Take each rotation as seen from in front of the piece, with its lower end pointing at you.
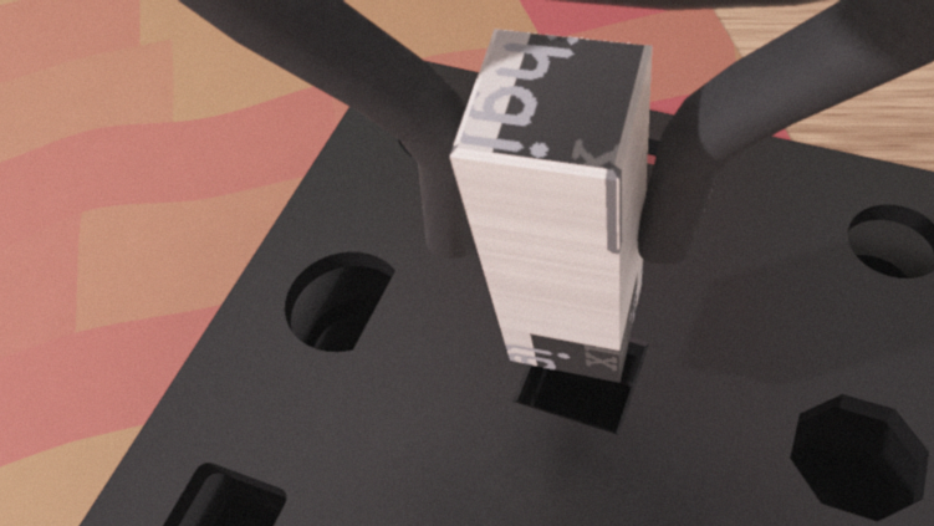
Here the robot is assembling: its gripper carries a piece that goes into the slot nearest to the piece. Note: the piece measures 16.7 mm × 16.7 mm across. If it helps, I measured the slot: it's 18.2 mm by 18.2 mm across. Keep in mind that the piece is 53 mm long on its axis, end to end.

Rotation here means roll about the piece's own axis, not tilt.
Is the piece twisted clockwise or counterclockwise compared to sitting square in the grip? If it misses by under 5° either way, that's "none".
Counterclockwise

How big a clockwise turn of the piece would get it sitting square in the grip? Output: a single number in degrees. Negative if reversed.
14
